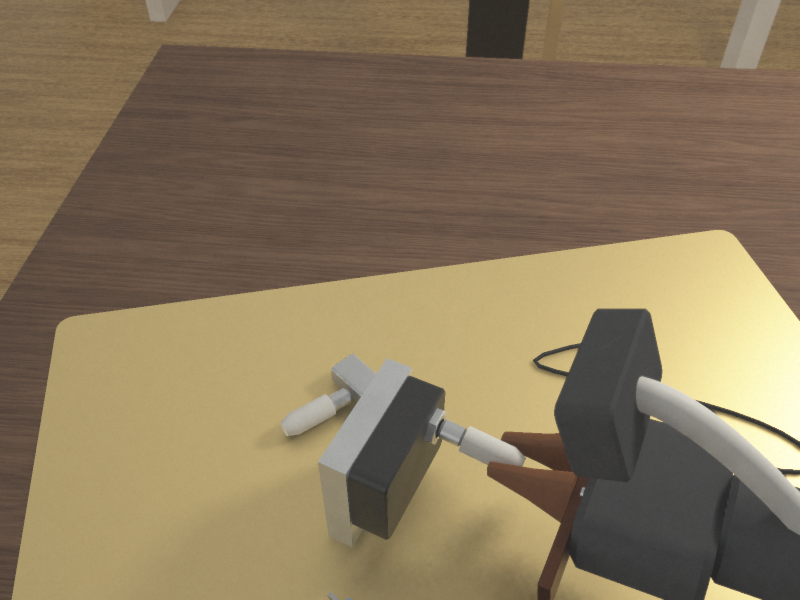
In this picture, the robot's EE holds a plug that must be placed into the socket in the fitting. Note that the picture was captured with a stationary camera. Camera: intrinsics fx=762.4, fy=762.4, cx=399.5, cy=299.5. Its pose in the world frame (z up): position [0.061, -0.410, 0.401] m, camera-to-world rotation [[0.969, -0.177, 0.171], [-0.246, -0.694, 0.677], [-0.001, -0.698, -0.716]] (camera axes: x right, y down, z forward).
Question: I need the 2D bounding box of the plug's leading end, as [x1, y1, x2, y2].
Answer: [437, 420, 443, 433]

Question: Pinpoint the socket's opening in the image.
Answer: (439,428)

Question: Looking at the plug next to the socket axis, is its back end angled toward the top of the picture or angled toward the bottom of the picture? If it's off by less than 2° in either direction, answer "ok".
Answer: down

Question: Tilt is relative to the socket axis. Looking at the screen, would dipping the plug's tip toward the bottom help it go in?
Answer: Yes

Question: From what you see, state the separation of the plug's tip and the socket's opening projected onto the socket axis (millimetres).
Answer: 0.5

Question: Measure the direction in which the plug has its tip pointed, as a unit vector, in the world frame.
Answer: [-0.75, 0.65, 0.10]

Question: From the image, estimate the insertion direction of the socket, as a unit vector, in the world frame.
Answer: [-0.76, 0.65, 0.00]

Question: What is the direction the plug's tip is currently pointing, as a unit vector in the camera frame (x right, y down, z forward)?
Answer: [-0.89, -0.39, 0.24]

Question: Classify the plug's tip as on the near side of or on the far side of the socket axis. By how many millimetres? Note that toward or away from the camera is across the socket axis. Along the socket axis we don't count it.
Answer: Can't tell exactly from this view: somewhere between 3.0 mm to the near side and 8.0 mm to the far side. A closer look or another angle would help.

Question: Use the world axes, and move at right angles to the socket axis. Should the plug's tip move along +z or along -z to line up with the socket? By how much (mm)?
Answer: 1.1 mm -z

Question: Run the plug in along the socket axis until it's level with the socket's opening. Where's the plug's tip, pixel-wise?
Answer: (439,427)

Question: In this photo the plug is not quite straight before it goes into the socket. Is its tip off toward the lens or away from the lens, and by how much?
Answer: Toward the lens, 5°

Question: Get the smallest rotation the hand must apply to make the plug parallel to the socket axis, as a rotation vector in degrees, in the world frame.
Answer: [-4, -4, 0]

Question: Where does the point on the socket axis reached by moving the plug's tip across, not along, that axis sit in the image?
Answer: (440,428)

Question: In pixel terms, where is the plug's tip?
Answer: (440,427)
